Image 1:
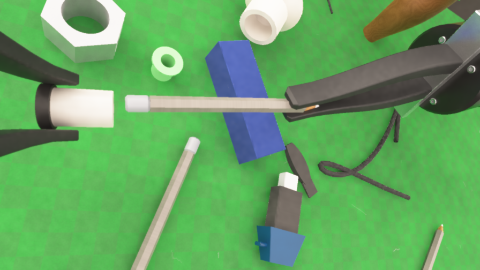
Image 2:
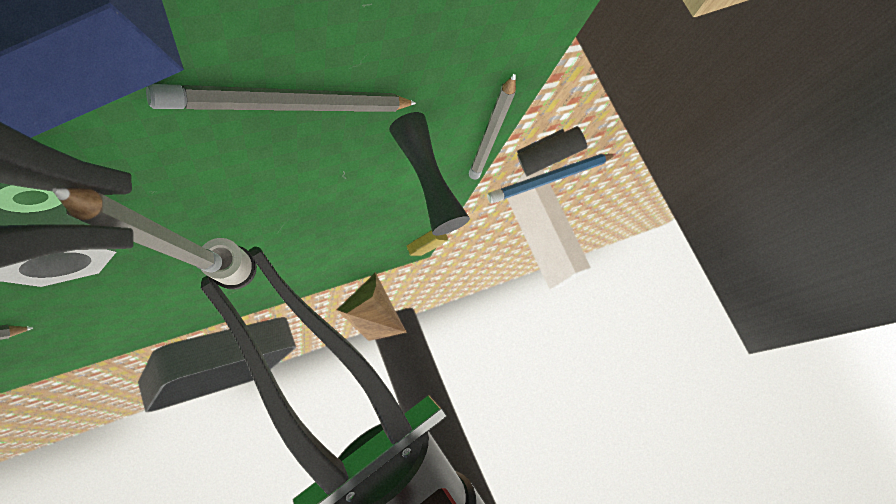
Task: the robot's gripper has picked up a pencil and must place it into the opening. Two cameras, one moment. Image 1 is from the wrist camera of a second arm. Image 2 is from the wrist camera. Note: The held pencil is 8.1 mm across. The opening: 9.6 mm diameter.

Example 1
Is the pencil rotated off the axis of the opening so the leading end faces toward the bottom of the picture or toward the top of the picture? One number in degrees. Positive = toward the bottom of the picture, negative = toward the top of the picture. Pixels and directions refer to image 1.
+2

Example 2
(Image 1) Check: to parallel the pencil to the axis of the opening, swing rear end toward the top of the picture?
no

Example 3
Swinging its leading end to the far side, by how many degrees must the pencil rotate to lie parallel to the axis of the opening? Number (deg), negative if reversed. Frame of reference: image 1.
0

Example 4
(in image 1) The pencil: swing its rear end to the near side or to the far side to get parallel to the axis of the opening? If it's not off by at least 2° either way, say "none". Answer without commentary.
none

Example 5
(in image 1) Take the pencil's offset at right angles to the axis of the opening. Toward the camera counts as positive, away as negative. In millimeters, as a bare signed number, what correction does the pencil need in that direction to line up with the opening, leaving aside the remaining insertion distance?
-1.1
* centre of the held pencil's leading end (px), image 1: (125, 103)
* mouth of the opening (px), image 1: (113, 109)
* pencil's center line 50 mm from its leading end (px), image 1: (225, 104)
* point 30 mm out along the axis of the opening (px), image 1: (177, 111)
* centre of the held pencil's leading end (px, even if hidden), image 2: (212, 262)
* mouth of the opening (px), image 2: (219, 258)
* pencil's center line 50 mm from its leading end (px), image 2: (167, 242)
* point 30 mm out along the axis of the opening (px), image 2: (200, 244)
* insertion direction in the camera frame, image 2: [-0.19, 0.18, 0.97]
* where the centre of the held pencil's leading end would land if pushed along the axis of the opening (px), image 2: (215, 264)
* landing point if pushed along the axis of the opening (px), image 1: (113, 103)
